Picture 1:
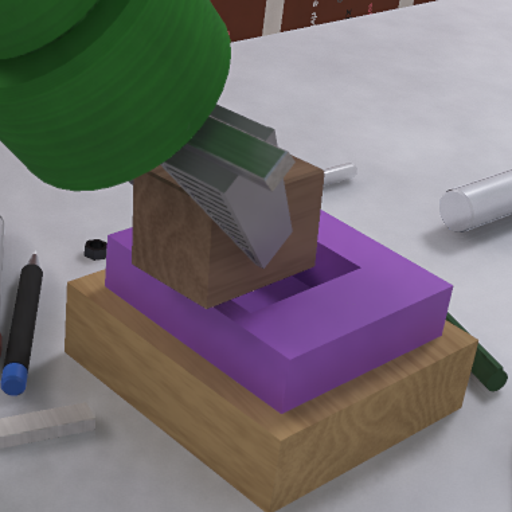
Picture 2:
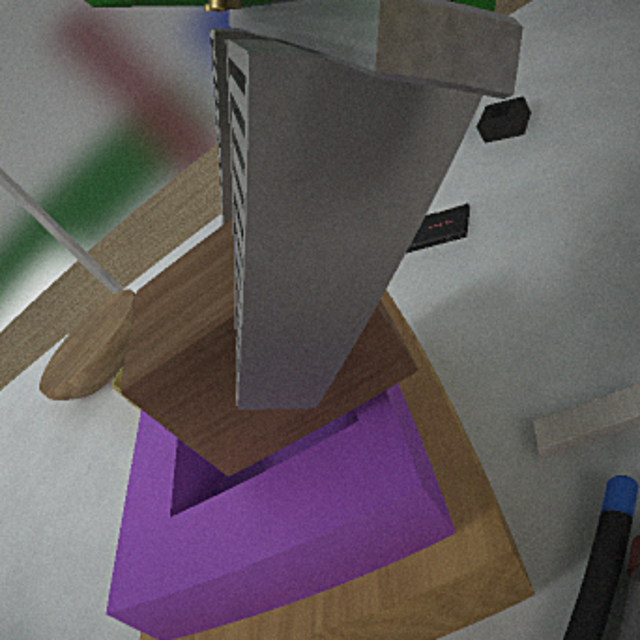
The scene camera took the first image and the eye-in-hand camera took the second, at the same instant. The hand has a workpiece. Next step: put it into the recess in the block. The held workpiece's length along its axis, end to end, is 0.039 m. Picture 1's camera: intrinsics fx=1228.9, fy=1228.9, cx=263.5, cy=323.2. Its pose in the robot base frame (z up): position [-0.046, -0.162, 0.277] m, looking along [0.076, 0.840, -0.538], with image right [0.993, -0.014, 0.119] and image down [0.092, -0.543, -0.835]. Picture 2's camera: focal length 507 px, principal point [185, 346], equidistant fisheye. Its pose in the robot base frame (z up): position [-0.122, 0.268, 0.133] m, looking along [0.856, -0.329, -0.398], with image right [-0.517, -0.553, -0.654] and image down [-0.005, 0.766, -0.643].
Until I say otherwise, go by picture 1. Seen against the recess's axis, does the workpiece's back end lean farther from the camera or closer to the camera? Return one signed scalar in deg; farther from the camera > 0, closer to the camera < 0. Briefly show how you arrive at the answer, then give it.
If it were straight, the workpiece would be seen about 60° from end-on
It's seen about 62° from end-on
Its back end leans 62 - 60 = 2° farther from the camera, so its leading end points closer to the camera
Answer: 2

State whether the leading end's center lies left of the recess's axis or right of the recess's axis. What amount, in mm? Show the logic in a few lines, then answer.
Leading end at [223, 267], recess at [265, 262]
Gap along the axis ≈ 3.4 mm
Pushed straight in, it lands at [223, 275]
Its miss has a component of 40.5 px left
Scale that way ≈ 2.77 px/mm
Offset = 40.5 / 2.77 = 14.6 mm
Answer: Left, 14.6 mm

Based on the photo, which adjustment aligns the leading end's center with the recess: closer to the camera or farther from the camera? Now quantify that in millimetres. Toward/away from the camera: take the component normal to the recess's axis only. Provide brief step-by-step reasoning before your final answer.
Picture 1: leading end at [223, 267], recess at [265, 262]
Picture 2: leading end at [306, 374], recess at [252, 414]
Let g be the gap along the axis, d the offset away from picture 1's camera, and s the offset to the right in picture 1
s ≈ -14.6 mm
In picture 1 it looks -3.7 mm out along the axis: 0.87 g + 0.5 d + 0.01 s = -3.7
In picture 2 it looks -17.0 mm across the axis (down is positive): 0.96 d + 0.29 s = -17.0
Solving: g = 3.6 mm, d = -13.3 mm
Answer: Farther, 13.3 mm

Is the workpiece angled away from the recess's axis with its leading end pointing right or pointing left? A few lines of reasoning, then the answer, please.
Leading end at [223, 267]
10 mm back along its center line: [225, 242]
If it were straight, that would be at [226, 242]
The difference has a component of 1.4 px left
At about 2.86 px/mm, that's 1.4 / 2.86 = 0.5 mm
Its back end leans asin(0.5 / 10) = 3° that way, so its leading end points right
Answer: Right
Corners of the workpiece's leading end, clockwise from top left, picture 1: [135, 266], [239, 230], [310, 268], [206, 309]
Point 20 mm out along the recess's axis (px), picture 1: [272, 214]
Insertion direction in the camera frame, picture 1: [-0.12, 0.83, 0.54]
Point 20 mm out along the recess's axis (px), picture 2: [206, 369]
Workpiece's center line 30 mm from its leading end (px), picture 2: [235, 297]
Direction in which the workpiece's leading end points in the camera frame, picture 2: [0.66, 0.61, 0.45]
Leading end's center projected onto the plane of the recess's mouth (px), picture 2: [313, 382]
